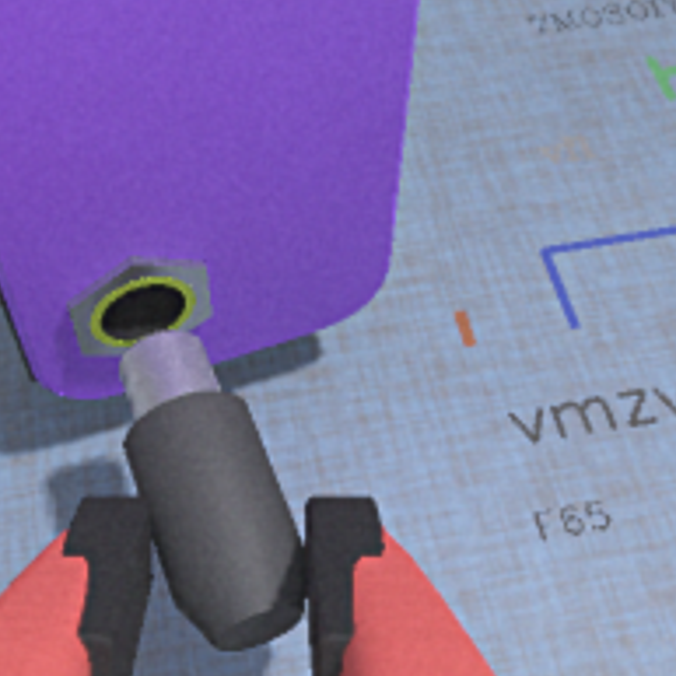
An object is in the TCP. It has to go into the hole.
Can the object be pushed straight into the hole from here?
Yes. It's lined up and straight, so guide it straight in.
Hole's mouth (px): (143, 313)
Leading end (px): (157, 348)
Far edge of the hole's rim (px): (152, 336)
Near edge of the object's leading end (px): (151, 332)
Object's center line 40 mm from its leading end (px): (249, 602)
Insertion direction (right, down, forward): [-0.34, -0.78, 0.53]
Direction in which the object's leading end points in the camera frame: [-0.34, -0.78, 0.53]
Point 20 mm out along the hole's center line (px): (184, 425)
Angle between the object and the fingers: 46°
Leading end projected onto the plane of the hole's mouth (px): (143, 312)
